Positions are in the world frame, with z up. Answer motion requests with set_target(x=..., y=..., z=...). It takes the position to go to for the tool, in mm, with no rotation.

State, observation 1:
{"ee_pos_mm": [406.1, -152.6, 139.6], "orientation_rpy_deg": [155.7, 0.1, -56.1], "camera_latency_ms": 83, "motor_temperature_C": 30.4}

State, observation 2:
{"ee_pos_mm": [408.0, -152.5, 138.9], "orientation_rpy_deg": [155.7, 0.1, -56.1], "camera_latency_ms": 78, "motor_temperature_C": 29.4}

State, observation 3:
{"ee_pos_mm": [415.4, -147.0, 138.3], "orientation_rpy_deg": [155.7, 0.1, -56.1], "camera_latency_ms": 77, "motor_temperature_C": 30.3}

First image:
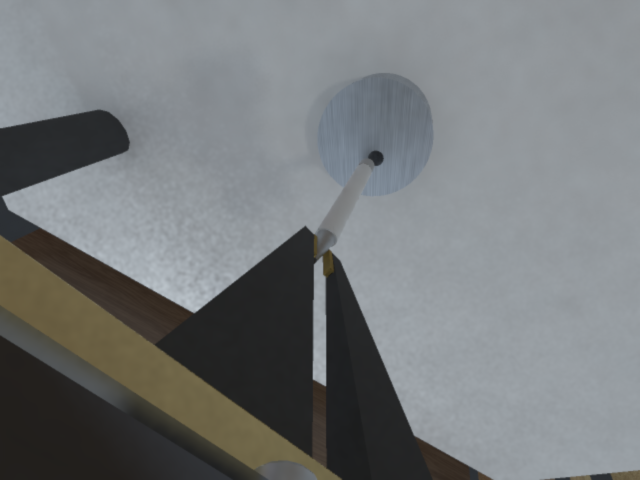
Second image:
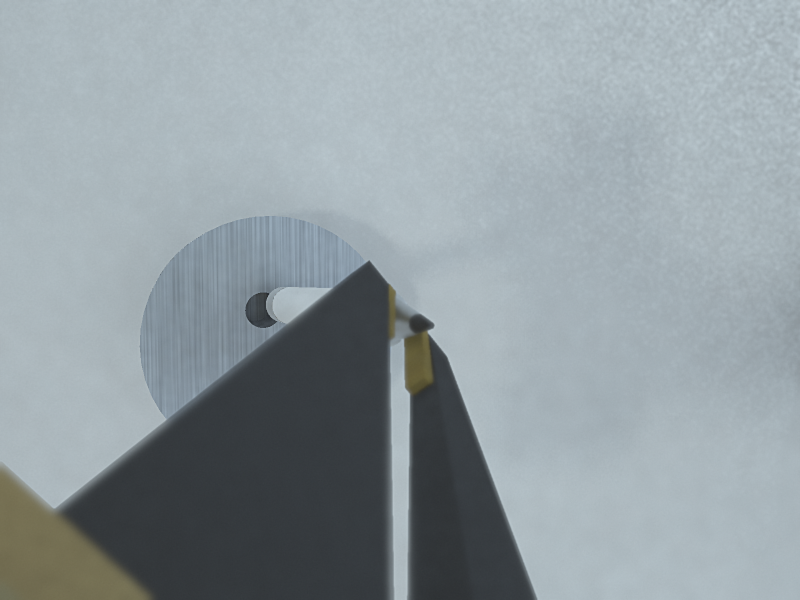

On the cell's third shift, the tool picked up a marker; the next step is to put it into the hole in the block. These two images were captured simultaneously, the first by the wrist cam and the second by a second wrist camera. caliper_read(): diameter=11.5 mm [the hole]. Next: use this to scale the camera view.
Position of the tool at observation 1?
[406.1, -152.6, 139.6]
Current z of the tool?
138.3 mm
